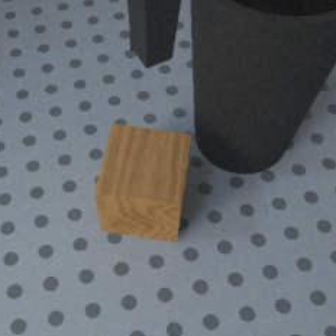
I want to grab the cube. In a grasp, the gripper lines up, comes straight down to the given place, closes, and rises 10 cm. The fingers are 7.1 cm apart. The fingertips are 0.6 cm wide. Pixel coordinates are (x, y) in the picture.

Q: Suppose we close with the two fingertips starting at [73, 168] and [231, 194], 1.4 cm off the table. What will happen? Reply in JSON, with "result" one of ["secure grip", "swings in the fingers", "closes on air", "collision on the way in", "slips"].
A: {"result": "secure grip"}
